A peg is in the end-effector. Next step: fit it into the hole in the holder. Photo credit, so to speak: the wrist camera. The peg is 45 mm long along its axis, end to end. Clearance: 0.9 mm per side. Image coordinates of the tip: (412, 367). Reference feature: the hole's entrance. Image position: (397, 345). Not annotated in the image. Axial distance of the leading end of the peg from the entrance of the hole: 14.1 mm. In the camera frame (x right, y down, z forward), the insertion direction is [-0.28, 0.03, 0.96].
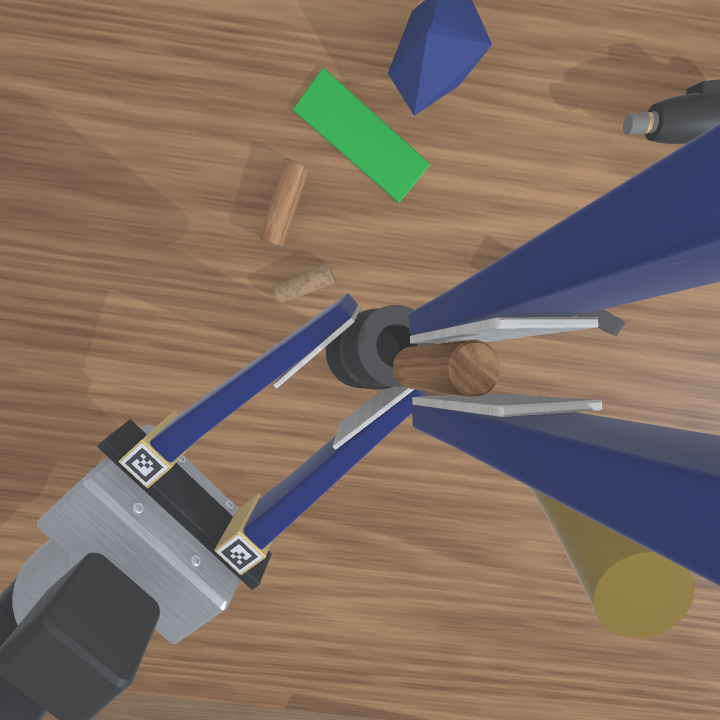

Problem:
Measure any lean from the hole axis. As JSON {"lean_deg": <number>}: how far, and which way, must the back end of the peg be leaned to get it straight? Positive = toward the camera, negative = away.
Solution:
{"lean_deg": -2}

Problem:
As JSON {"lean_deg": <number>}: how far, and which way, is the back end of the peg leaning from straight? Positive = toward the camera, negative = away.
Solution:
{"lean_deg": 2}

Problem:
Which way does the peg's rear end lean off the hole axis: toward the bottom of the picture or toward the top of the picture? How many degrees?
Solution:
1° down

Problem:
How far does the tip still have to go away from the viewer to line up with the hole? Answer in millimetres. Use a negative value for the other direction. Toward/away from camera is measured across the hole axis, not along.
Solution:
0.9

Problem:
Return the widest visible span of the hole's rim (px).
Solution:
44

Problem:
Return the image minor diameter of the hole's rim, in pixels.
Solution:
41

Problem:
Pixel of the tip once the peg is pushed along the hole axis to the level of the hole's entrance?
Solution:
(397, 368)
